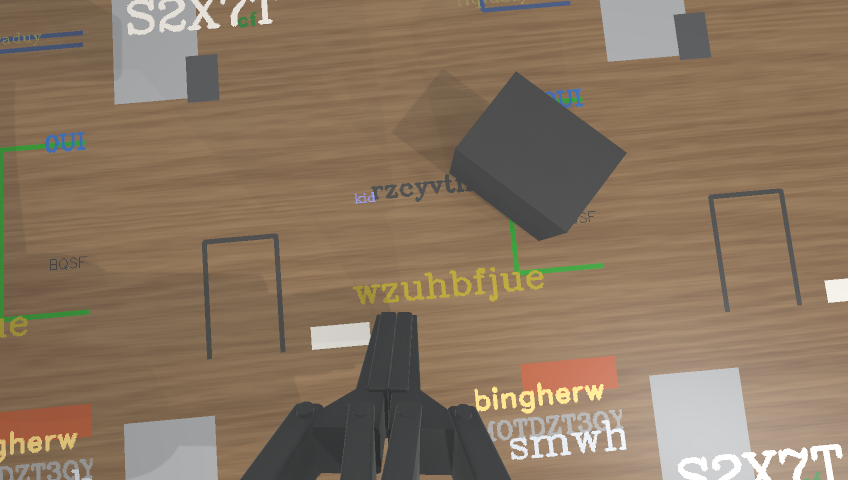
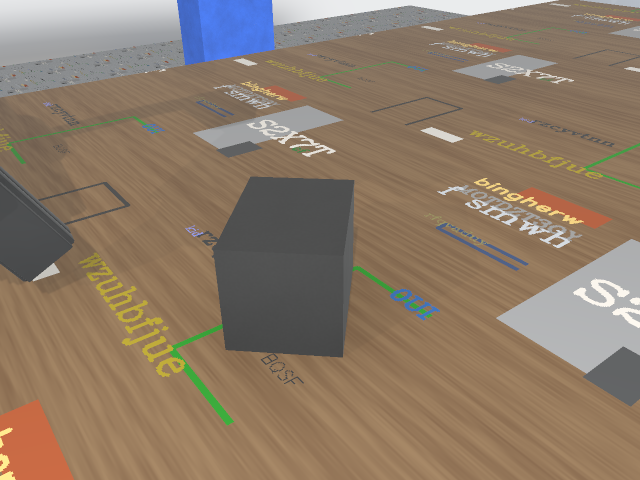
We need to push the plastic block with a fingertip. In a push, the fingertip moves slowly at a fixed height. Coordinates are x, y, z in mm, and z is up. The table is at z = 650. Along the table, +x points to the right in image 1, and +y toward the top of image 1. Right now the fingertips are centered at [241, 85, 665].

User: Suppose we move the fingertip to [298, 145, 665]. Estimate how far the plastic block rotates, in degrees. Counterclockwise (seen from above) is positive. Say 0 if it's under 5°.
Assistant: 38
